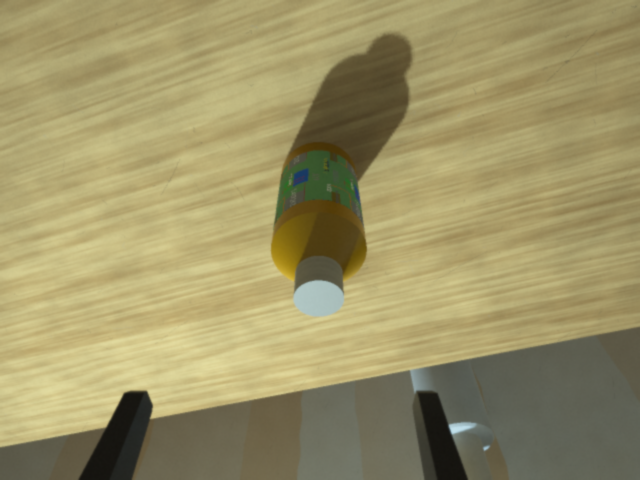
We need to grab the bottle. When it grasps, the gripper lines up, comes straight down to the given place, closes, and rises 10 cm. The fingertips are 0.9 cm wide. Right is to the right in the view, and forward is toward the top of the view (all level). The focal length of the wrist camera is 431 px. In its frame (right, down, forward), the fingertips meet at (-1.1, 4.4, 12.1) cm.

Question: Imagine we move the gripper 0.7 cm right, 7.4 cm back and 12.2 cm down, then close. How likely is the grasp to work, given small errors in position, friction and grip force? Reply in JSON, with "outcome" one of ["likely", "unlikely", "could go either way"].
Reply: {"outcome": "could go either way"}

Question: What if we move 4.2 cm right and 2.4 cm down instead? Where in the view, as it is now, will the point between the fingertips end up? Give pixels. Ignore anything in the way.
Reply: (417, 332)
